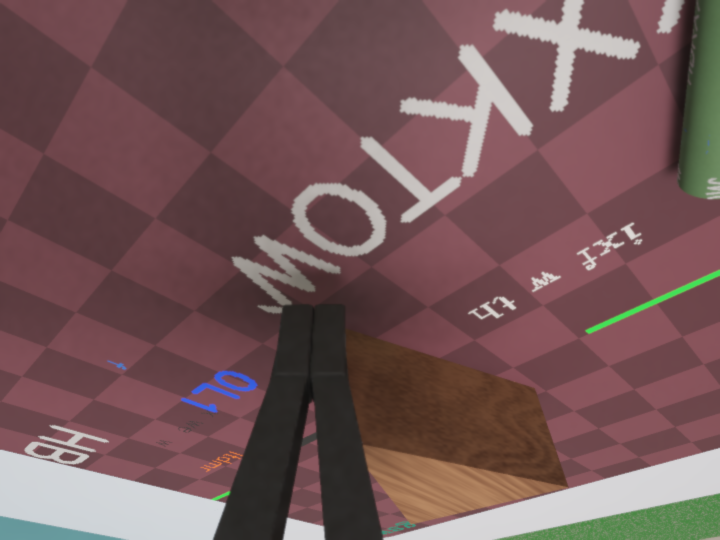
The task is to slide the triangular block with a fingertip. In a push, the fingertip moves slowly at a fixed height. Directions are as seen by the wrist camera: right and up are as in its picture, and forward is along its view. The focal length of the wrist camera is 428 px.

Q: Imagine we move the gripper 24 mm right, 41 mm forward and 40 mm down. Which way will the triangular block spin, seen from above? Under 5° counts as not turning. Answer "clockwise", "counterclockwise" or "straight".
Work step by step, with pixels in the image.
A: The push goes from (315, 320) to (383, 405).
In the image, it goes mostly down.
The center of mass is at (438, 435). Projected to the push's height, it's at (436, 425).
The push's line passes left of the center of mass.
Pushing down, left of the center of mass, turns it counterclockwise.
Answer: counterclockwise

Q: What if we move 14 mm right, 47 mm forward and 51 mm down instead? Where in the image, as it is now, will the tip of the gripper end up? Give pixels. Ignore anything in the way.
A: (359, 426)

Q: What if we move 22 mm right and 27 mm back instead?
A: (389, 333)

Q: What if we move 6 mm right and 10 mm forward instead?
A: (336, 317)

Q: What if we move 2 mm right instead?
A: (320, 319)

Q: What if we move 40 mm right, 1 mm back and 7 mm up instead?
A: (441, 298)

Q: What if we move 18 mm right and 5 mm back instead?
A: (370, 322)
